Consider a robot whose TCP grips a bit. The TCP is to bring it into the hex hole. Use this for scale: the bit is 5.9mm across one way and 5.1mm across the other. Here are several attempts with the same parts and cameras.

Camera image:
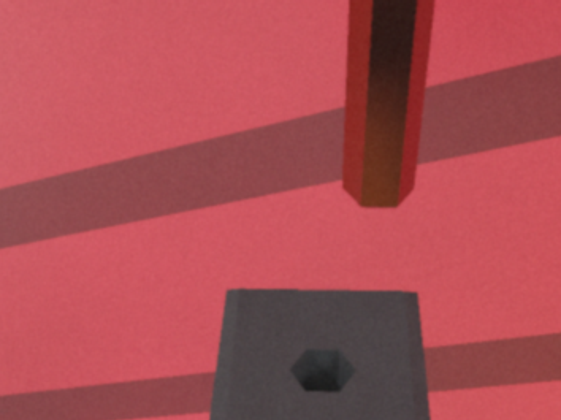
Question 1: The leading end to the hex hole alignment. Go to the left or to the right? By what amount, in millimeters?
4.2 mm left
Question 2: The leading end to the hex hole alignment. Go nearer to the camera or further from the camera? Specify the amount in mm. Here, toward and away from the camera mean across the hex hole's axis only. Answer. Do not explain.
1.1 mm nearer
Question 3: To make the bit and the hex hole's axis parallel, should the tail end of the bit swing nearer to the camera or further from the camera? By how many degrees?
0°
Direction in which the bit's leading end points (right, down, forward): [-0.01, 0.68, 0.74]
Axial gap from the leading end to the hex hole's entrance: 20.2 mm

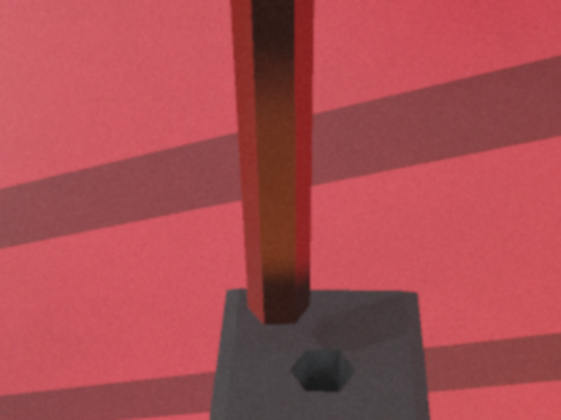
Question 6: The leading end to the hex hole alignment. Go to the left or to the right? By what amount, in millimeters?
4.2 mm right
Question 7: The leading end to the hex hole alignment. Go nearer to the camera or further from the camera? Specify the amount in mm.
2.5 mm nearer
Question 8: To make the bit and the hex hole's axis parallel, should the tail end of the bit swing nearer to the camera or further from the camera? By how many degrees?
0°
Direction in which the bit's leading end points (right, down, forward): [-0.02, 0.67, 0.74]
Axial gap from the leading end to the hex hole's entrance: 5.9 mm

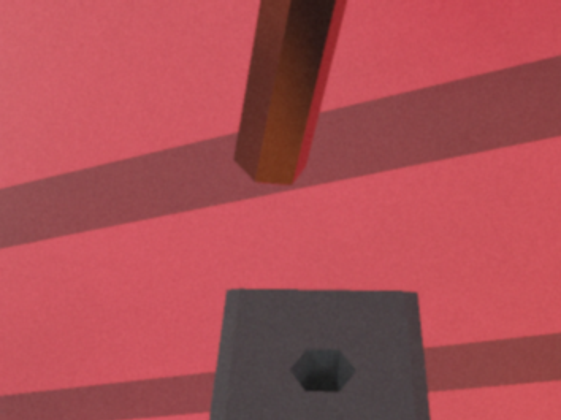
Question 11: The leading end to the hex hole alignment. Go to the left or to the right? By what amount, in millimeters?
4.5 mm right
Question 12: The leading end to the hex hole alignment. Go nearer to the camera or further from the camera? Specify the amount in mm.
1.0 mm nearer
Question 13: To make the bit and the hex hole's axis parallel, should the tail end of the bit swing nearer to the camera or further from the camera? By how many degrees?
4° further
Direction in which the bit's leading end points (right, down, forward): [-0.21, 0.62, 0.76]
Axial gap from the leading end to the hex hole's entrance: 22.5 mm

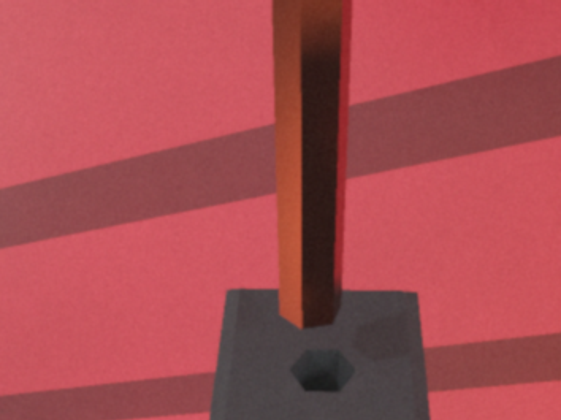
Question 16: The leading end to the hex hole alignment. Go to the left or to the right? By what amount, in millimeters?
1.2 mm right
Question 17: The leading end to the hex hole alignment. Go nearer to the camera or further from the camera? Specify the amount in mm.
0.7 mm nearer
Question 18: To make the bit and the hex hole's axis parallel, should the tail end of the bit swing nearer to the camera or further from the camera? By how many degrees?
4° nearer
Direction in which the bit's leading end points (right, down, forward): [-0.01, 0.73, 0.68]
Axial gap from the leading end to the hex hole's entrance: 7.0 mm

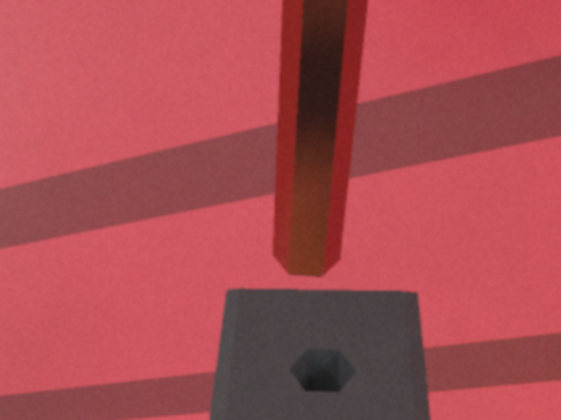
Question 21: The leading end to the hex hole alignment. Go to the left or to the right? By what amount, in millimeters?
1.6 mm right
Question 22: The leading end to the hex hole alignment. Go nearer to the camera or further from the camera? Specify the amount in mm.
0.1 mm nearer
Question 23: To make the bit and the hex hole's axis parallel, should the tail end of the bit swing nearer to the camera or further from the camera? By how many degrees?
2° nearer
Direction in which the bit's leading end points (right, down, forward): [-0.07, 0.71, 0.70]
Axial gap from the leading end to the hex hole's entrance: 13.6 mm

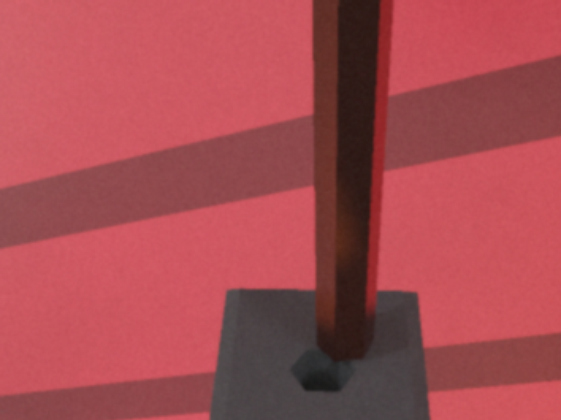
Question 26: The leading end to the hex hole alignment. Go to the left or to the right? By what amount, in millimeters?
2.1 mm left
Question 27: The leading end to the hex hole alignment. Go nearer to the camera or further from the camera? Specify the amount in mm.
3.4 mm nearer
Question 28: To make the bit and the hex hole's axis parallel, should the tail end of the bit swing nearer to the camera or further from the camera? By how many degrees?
0°
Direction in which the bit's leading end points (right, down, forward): [0.01, 0.67, 0.74]
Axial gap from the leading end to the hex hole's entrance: 0.2 mm

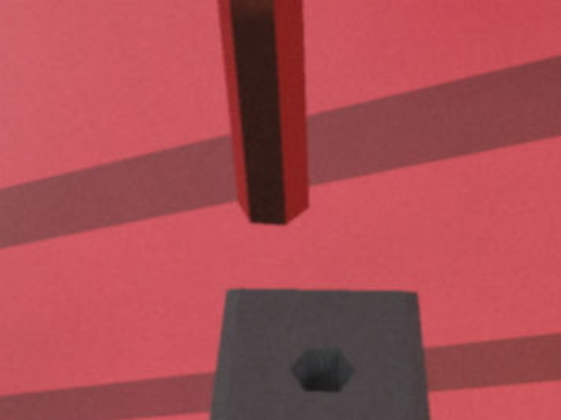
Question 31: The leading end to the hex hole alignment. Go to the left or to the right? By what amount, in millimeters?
4.2 mm right
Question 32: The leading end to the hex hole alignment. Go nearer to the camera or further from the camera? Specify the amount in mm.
0.2 mm further
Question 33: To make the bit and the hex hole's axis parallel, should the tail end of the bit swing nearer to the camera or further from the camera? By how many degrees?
1° nearer
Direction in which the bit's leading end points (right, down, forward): [0.02, 0.69, 0.72]
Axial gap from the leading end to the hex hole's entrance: 19.3 mm

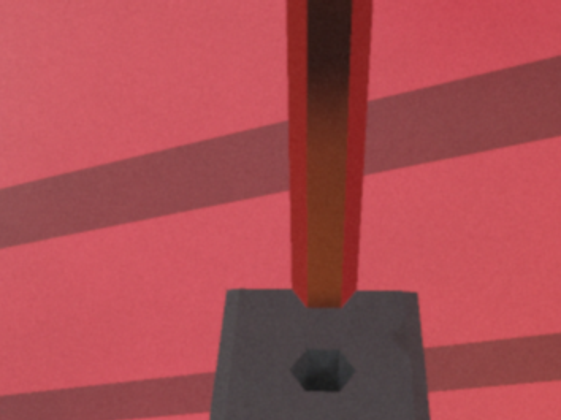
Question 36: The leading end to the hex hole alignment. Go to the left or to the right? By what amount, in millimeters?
0.0 mm
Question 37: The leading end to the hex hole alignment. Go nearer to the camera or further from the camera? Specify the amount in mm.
0.0 mm
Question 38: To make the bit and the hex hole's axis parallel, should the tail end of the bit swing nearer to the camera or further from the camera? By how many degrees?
0°
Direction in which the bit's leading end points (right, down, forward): [-0.01, 0.68, 0.73]
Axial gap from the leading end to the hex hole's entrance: 10.2 mm
